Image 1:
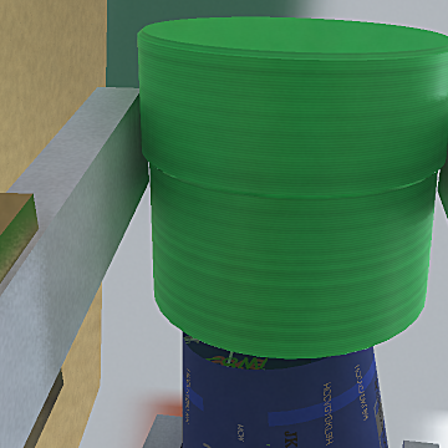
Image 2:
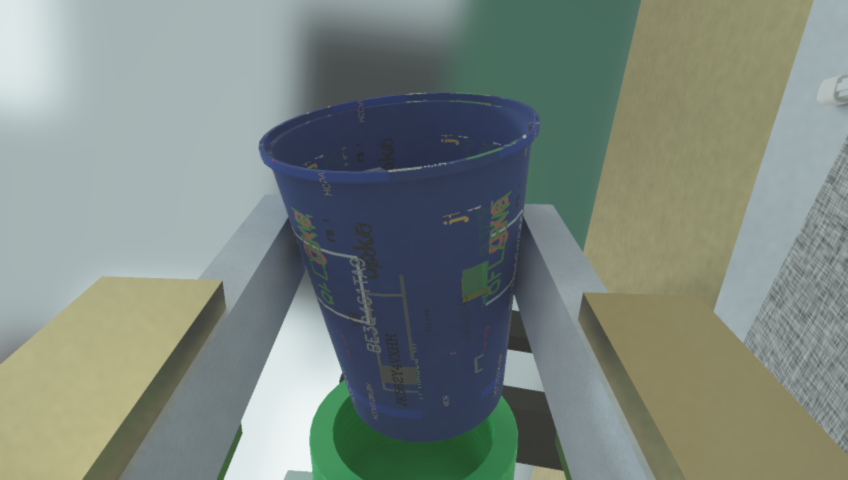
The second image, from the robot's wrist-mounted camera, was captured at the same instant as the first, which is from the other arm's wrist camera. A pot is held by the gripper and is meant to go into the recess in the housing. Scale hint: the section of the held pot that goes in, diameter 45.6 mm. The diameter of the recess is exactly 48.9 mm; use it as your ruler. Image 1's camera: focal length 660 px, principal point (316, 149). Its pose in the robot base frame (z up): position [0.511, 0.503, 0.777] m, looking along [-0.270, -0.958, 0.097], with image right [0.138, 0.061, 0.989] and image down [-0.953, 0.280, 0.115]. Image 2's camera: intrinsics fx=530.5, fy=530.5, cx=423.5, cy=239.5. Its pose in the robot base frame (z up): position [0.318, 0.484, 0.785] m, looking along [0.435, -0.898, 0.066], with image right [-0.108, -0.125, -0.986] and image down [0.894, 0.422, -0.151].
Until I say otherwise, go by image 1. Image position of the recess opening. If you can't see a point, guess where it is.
(291, 281)
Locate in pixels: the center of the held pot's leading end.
(276, 318)
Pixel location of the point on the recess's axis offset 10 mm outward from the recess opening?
(290, 319)
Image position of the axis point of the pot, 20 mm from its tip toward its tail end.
(281, 389)
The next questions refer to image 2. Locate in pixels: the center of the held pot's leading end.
(426, 382)
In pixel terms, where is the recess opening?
(413, 423)
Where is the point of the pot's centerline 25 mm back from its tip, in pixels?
(419, 314)
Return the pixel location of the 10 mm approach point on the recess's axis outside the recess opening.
(413, 398)
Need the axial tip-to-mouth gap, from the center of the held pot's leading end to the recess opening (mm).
12.4
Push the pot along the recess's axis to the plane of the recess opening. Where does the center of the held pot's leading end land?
(426, 413)
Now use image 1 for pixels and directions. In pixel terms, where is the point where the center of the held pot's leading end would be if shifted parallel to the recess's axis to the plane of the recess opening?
(277, 272)
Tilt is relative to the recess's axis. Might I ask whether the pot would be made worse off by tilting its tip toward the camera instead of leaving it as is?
No
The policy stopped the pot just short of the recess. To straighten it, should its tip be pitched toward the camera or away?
Its tip should be pitched toward the camera.
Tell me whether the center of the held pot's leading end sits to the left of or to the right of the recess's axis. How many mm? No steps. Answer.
3.4 mm left
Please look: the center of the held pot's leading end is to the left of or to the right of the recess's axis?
left
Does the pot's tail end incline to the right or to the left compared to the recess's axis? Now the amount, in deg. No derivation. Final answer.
5° right
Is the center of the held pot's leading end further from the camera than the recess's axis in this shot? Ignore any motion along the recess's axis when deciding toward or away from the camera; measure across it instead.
yes
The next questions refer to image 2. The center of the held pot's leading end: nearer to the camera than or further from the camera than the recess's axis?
further
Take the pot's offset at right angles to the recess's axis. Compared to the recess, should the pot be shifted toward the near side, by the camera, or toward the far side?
Toward the near side, 4.4 mm.
